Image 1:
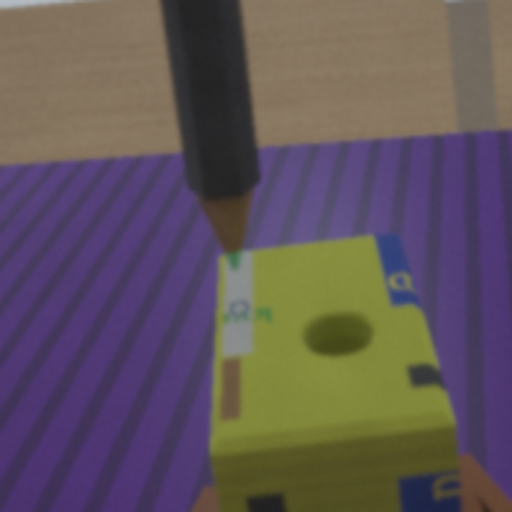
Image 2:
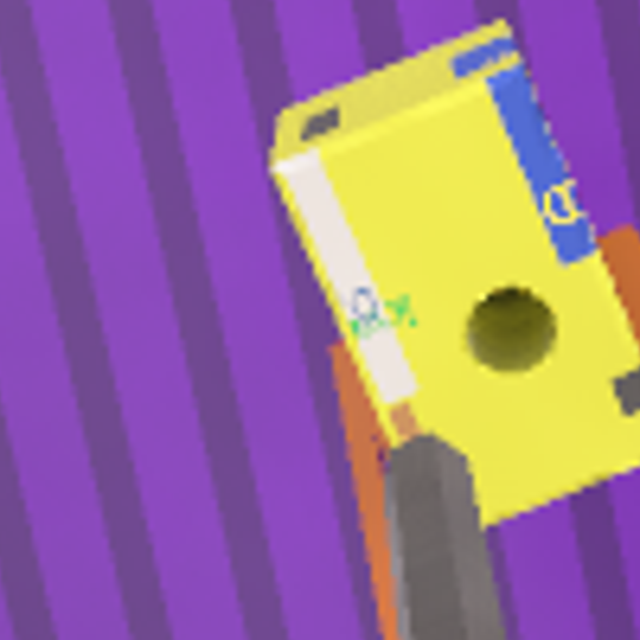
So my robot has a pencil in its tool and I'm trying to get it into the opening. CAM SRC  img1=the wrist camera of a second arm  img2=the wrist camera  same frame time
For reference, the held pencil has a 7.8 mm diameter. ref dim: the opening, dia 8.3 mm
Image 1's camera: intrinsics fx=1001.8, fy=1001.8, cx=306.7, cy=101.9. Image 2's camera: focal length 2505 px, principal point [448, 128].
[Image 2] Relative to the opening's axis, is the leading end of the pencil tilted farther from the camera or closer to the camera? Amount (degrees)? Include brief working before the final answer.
If it were straight, the pencil would be seen about 18° from end-on
It's seen about 19° from end-on
Its back end leans 19 - 18 = 1° farther from the camera, so its leading end points closer to the camera
So: closer, 1°

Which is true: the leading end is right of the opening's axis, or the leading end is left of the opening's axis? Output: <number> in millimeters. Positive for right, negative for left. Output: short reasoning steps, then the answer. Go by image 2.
Leading end at [419, 434], opening at [511, 333]
Gap along the axis ≈ 11.4 mm
Pushed straight in, it lands at [416, 397]
Its miss has a component of 101.7 px left
Scale that way ≈ 10.81 px/mm
Offset = 101.7 / 10.81 = 9.4 mm
So: -9.4

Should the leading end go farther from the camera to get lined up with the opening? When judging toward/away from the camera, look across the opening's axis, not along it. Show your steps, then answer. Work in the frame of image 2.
Image 2: leading end at [419, 434], opening at [511, 333]
Image 1: leading end at [235, 268], opening at [338, 332]
Let g be the gap along the axis, d the offset away from image 2's camera, and s the offset to the right in image 2
s ≈ -9.4 mm
In image 2 it looks 7.1 mm out along the axis: 0.27 g + 0.96 d + 0.07 s = 7.1
In image 1 it looks 8.0 mm out along the axis: 0.83 g - 0.54 d - 0.13 s = 8.0
Solving: g = 11.3 mm, d = 4.9 mm
So: no

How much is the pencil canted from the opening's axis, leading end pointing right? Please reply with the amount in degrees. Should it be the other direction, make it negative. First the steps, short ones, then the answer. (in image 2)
Leading end at [419, 434]
30 mm back along its center line: [439, 563]
If it were straight, that would be at [426, 554]
The difference has a component of 11.4 px right
At about 13.08 px/mm, that's 11.4 / 13.08 = 0.9 mm
Its back end leans asin(0.9 / 30) = 2° that way, so its leading end points left
So: -2

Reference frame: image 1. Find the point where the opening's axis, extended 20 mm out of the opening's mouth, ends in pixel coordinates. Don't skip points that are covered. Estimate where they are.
[320, 176]

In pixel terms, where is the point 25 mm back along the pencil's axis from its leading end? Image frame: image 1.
[207, 52]

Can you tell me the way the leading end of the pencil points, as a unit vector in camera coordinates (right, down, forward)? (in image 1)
[0.08, 0.92, 0.39]

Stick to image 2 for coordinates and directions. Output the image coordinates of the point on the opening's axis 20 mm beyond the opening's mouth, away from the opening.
[524, 396]

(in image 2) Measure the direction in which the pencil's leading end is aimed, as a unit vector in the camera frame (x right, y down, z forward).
[-0.06, -0.21, 0.98]

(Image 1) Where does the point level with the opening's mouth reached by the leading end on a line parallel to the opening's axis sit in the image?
[248, 355]

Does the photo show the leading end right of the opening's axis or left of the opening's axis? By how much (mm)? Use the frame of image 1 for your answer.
left, 10.4 mm

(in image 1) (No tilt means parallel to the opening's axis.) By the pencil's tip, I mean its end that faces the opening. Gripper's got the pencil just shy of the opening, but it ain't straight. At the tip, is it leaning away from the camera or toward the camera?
Away

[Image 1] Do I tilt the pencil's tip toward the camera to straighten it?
Yes.
